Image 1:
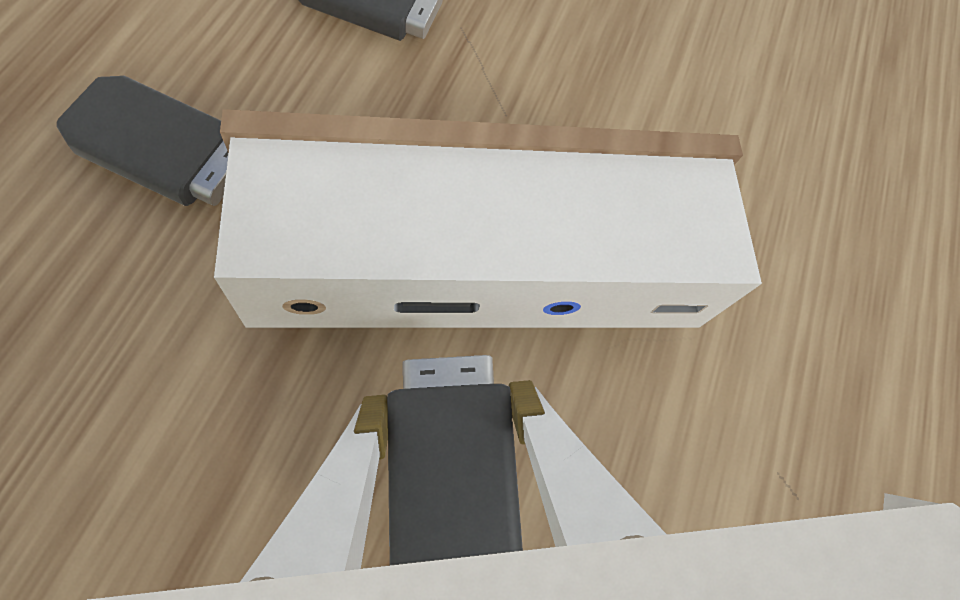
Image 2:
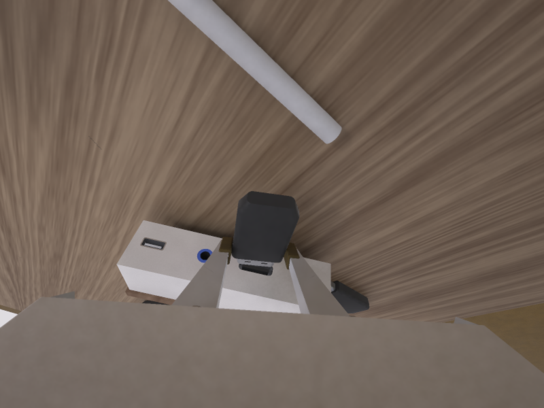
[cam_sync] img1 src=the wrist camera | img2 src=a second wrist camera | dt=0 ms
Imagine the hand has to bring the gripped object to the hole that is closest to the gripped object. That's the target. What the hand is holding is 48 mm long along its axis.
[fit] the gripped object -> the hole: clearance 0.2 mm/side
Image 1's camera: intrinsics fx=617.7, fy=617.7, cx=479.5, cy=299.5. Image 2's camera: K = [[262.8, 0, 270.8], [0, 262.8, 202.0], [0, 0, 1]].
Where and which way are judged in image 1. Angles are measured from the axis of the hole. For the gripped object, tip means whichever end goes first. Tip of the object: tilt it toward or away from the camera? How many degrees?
Away, 2°
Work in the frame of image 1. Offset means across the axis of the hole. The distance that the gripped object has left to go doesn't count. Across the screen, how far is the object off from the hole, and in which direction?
2 mm to the right
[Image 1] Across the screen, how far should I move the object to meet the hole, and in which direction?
2 mm to the left
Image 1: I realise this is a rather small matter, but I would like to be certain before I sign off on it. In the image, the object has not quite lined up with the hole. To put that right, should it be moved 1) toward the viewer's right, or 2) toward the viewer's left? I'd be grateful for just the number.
2
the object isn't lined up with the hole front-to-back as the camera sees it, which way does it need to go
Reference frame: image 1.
back, away from the camera
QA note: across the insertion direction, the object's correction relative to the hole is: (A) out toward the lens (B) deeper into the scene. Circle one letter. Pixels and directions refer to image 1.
B
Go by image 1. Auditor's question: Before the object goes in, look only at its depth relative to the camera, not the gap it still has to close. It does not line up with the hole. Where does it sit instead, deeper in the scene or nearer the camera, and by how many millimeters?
Nearer the camera, 3 mm
